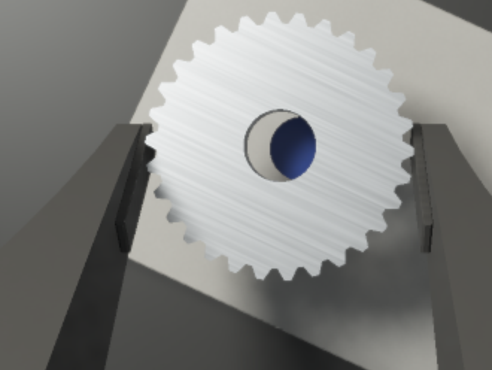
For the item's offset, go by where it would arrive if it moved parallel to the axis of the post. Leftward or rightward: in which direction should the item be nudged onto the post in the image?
Rightward
